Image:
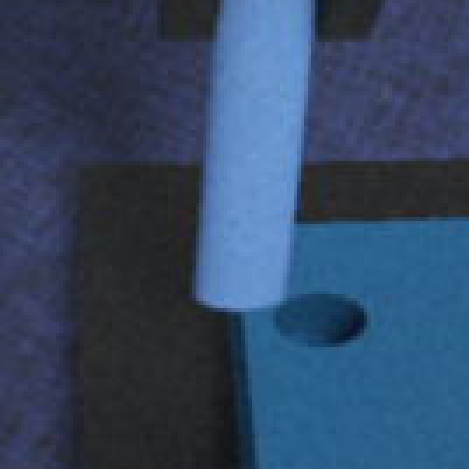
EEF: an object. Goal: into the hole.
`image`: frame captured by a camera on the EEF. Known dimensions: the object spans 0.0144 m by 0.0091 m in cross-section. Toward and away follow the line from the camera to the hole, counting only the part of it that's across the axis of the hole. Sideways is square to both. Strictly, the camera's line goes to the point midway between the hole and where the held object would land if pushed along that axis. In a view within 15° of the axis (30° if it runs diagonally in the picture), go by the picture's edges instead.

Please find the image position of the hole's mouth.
(320, 319)
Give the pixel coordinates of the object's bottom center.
(239, 298)
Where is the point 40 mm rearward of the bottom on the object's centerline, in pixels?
(260, 58)
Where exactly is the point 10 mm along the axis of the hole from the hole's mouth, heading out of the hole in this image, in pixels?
(332, 286)
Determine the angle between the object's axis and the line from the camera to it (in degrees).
57 degrees
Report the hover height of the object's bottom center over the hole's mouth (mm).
11.0 mm
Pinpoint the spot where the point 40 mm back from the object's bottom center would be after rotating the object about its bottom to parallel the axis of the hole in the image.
(276, 127)
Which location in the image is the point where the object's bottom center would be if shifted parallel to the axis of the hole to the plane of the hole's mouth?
(230, 334)
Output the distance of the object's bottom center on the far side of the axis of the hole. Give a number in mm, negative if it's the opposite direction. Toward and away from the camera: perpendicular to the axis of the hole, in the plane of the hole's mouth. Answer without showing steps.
-7.4
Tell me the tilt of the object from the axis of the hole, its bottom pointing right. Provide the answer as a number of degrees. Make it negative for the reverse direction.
8
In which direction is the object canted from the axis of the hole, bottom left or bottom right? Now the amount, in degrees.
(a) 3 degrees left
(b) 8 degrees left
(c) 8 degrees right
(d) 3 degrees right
c
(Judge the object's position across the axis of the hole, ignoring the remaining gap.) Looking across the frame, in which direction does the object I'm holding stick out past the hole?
To the left.
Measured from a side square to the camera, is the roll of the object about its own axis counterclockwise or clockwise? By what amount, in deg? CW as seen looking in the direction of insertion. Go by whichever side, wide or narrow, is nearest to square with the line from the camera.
counterclockwise, 12 degrees
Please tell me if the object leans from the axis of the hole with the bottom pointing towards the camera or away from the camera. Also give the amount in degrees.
towards, 23 degrees
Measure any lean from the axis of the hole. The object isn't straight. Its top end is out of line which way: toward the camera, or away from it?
away
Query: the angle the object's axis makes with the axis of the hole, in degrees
24 degrees
